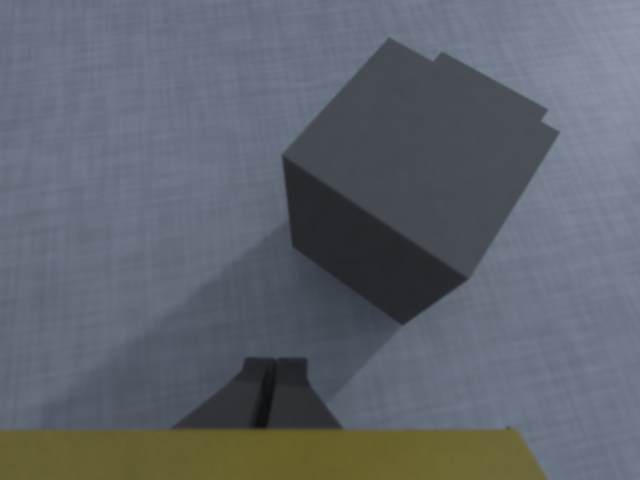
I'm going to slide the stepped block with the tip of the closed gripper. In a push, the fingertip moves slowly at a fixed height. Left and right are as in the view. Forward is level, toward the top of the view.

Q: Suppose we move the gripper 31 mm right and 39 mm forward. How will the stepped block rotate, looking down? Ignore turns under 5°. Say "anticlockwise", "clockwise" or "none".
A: none

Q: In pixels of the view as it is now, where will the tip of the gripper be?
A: (370, 247)
